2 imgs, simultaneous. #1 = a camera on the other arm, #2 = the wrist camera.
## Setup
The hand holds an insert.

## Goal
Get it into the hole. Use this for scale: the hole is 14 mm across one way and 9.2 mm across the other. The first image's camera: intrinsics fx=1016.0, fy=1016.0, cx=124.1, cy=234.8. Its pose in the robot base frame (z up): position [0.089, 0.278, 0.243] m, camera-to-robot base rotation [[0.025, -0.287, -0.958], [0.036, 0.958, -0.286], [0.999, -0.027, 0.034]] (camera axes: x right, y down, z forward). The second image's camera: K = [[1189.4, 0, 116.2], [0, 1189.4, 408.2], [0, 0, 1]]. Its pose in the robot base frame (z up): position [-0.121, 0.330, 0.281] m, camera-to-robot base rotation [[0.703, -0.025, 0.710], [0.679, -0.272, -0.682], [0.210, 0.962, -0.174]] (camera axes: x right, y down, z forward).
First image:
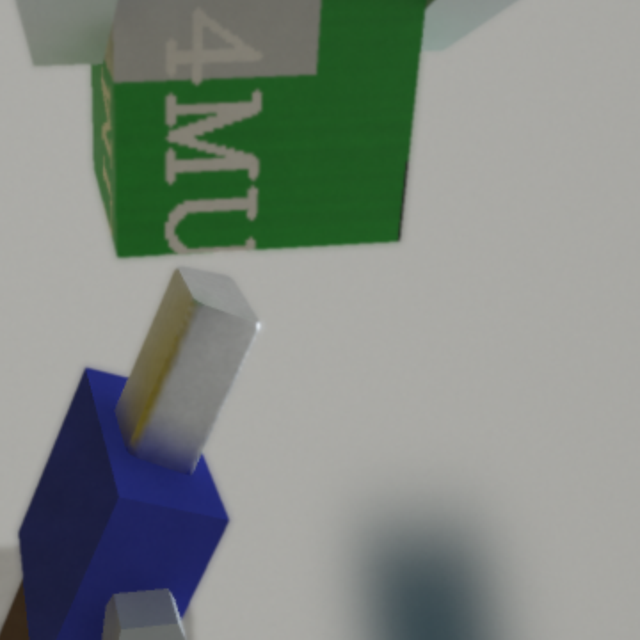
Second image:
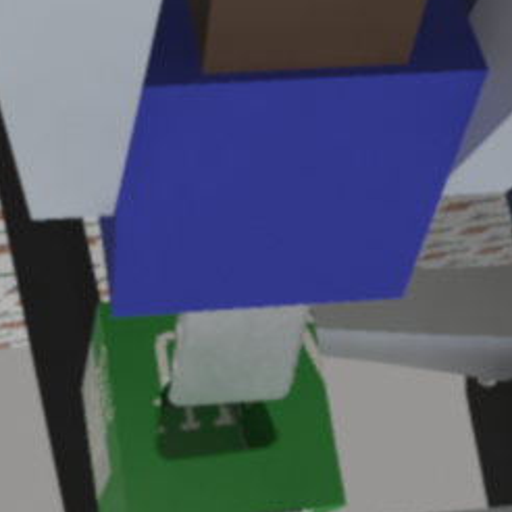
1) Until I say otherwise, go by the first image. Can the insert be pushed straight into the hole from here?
No. Swing the insert's back end 21° to the right and 6° away from the viewer, pivoting on its leading end. Roll it 3° anticlockwise, as seen from its back end. Shift the insert 2.3 mm to the right. Then push it straight in.
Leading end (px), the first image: [216, 290]
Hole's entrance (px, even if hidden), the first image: [240, 198]
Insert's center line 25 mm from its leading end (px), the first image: [136, 471]
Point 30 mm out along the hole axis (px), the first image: [231, 432]
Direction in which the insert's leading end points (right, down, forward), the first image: [0.35, -0.88, -0.31]
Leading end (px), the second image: [223, 373]
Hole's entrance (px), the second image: [213, 412]
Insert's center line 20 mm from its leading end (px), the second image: [246, 252]
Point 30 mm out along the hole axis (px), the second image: [261, 351]
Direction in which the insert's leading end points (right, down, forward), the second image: [-0.03, 0.54, 0.84]
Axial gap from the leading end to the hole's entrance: 11.0 mm
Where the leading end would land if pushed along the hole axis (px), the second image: [209, 393]
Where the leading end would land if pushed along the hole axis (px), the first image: [218, 199]
